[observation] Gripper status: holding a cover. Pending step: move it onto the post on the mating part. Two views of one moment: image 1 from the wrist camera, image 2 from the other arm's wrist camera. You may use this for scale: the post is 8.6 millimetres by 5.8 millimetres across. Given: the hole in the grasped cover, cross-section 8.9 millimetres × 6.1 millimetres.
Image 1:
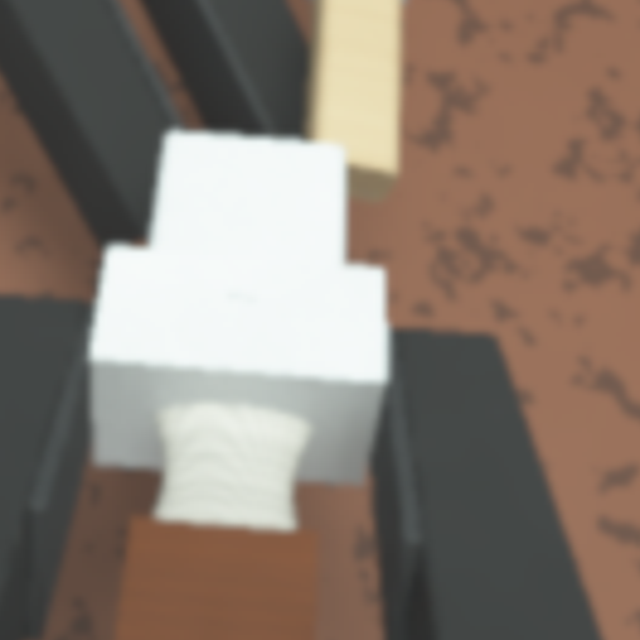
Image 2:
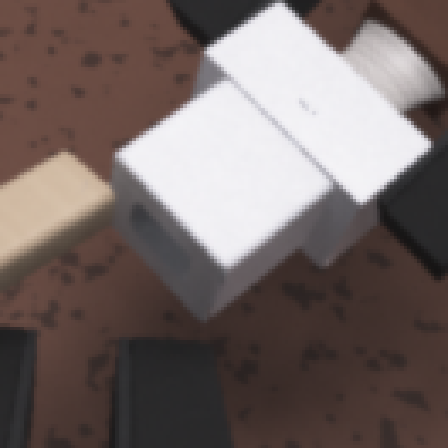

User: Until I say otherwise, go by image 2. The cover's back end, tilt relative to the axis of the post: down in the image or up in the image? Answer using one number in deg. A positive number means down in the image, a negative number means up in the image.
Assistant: -3
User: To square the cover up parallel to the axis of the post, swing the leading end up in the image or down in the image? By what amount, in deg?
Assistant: Up, 3 degrees
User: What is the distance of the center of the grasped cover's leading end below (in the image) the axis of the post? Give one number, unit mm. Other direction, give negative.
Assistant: 8.8
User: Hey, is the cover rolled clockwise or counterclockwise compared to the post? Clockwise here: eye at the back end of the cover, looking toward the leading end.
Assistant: Counterclockwise
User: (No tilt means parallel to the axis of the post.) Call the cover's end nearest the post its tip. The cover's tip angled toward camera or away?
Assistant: away
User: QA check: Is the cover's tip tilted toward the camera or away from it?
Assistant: The tip is tilted 9° away from the camera.
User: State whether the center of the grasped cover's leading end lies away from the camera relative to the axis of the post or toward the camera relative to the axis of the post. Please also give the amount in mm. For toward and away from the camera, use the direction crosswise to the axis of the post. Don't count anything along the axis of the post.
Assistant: Toward, 3.5 mm
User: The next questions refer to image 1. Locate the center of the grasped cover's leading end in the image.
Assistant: (251, 188)
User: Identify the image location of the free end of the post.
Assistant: (350, 180)
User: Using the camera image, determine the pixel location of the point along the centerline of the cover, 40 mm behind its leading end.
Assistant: (222, 557)
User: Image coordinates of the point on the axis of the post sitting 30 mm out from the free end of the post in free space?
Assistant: (339, 466)
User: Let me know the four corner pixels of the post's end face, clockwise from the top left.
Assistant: (315, 156), (401, 173), (382, 203), (299, 187)
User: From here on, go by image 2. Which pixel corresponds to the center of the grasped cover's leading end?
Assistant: (159, 241)
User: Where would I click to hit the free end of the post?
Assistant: (86, 188)
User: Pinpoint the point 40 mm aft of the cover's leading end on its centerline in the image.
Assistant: (404, 58)
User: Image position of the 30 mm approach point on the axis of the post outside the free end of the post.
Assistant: (270, 79)
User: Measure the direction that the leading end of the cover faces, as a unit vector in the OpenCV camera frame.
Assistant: [-0.77, 0.54, -0.35]
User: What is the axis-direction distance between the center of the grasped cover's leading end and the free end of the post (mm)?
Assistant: 2.0 mm
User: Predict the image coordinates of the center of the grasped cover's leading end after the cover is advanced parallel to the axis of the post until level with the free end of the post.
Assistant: (145, 250)
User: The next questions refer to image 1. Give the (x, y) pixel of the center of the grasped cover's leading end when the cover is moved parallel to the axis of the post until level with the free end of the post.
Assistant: (253, 171)
